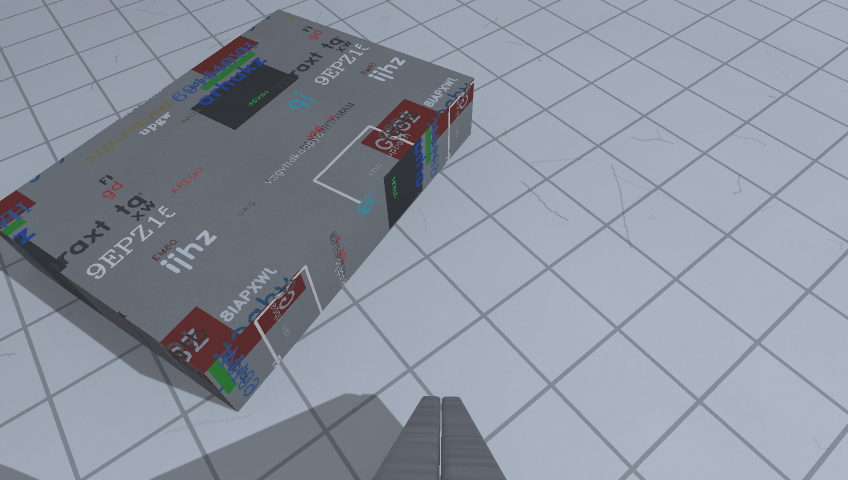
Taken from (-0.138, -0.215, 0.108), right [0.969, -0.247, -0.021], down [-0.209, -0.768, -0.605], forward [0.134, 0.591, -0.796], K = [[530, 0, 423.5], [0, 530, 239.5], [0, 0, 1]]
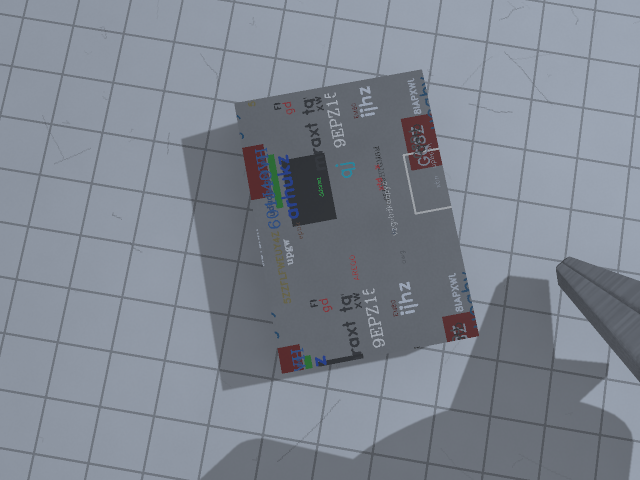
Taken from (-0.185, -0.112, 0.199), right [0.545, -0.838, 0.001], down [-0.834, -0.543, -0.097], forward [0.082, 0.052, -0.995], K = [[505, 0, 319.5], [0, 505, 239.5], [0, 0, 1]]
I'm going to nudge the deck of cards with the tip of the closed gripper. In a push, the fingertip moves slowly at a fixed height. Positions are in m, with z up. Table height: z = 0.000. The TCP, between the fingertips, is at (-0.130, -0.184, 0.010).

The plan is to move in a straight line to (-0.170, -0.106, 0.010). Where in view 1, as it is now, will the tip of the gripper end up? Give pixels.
(212, 172)

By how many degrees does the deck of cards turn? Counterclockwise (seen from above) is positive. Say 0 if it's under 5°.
-23

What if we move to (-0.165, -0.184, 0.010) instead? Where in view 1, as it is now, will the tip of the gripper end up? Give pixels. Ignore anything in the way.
(242, 477)
